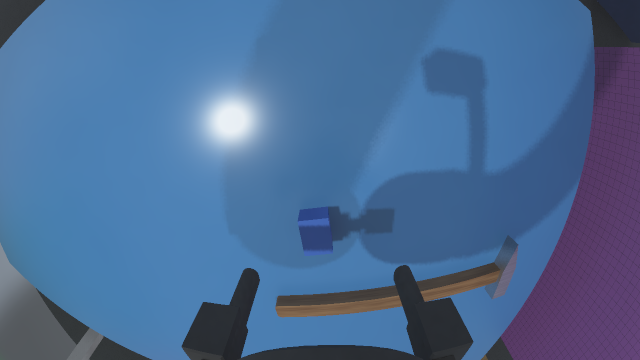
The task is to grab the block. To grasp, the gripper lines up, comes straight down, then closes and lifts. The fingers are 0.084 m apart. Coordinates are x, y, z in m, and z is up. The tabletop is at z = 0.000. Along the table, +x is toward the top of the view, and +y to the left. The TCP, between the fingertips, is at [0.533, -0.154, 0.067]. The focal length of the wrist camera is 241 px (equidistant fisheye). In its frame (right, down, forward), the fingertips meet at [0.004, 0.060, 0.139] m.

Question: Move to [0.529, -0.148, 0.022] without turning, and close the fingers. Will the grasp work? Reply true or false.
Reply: false
